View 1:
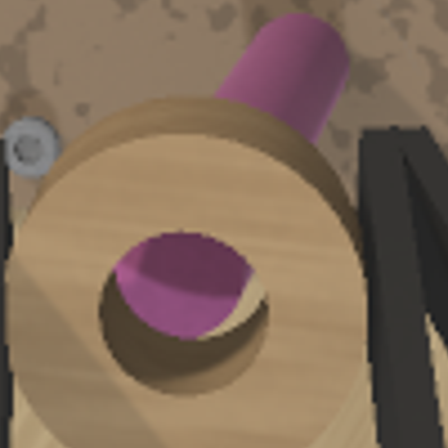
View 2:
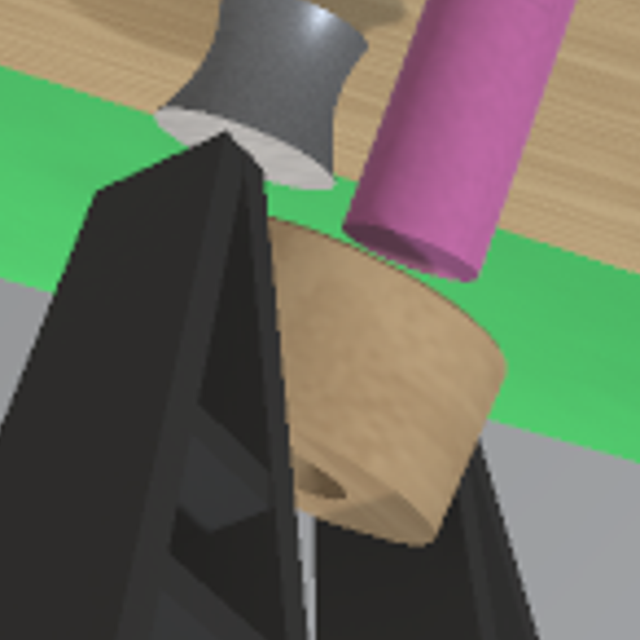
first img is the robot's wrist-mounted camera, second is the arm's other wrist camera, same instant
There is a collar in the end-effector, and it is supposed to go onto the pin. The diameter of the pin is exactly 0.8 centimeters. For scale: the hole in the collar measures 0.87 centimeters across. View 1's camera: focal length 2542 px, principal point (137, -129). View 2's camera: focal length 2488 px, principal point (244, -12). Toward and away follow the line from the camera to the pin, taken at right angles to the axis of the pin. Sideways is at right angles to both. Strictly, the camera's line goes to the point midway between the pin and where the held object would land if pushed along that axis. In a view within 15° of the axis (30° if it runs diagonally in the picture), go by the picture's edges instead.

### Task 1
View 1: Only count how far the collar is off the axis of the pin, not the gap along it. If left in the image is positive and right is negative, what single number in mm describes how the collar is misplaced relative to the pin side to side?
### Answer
-0.6 mm
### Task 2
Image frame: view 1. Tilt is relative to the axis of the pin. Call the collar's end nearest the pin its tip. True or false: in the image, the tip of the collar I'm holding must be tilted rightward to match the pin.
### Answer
True
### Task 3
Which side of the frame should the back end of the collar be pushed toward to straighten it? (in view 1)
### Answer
Left
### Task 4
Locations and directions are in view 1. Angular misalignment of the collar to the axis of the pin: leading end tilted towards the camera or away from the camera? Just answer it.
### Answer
away
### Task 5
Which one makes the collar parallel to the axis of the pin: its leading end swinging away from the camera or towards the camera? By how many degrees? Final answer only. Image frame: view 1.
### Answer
4° towards
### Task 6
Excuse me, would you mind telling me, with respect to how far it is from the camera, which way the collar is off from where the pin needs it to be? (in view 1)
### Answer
Too near the camera
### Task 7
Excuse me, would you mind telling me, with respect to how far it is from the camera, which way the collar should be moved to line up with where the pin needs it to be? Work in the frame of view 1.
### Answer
Farther from the camera
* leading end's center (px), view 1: (192, 262)
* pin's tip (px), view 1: (174, 271)
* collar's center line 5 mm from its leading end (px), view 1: (188, 287)
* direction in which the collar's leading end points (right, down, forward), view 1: [0.07, -0.12, 0.99]
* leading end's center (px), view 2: (349, 296)
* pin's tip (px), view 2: (409, 252)
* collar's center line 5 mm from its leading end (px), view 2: (311, 377)
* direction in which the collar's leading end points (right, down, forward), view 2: [0.43, -0.83, 0.35]
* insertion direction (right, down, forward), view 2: [0.36, -0.89, 0.28]
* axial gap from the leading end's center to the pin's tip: 3.5 mm
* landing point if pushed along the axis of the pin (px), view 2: (371, 237)
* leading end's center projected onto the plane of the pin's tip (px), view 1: (202, 244)
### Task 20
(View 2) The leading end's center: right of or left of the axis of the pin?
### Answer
left
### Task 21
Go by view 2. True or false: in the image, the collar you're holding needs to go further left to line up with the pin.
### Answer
False
